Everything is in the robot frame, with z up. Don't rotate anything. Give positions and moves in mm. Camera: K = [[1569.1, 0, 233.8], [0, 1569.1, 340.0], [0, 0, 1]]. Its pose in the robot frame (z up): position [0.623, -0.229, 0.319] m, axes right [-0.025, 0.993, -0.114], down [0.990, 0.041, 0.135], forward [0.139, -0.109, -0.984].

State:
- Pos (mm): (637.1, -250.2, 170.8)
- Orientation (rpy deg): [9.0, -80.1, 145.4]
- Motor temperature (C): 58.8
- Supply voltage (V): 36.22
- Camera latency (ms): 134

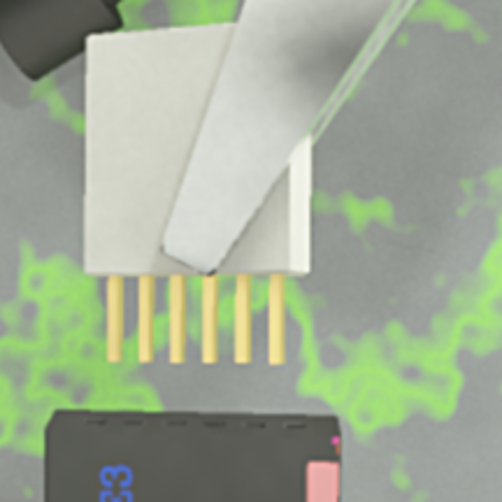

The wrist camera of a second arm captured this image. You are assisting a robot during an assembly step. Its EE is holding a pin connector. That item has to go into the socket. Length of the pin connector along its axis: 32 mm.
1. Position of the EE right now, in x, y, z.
(637.1, -250.2, 170.8)
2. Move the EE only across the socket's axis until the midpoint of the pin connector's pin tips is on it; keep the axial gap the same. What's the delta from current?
(0.9, 2.2, 14.8)
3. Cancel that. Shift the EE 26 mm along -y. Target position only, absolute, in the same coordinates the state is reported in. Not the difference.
(637.1, -276.2, 170.8)
